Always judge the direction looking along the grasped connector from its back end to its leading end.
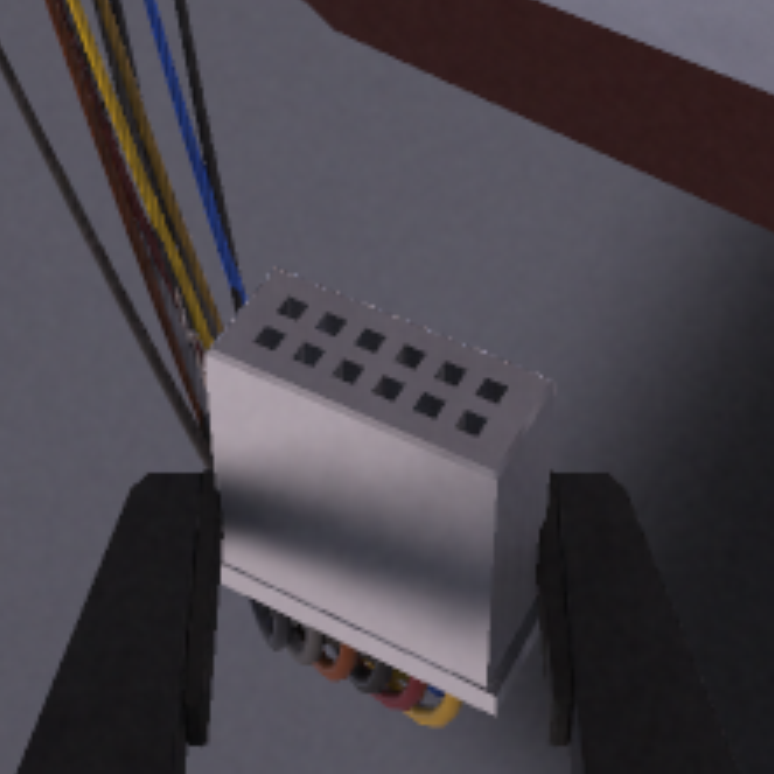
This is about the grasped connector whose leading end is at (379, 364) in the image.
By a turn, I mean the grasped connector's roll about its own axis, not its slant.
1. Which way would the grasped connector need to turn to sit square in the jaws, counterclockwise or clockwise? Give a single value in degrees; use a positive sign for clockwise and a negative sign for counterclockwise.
29
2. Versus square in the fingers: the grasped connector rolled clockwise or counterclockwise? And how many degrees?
29° counterclockwise
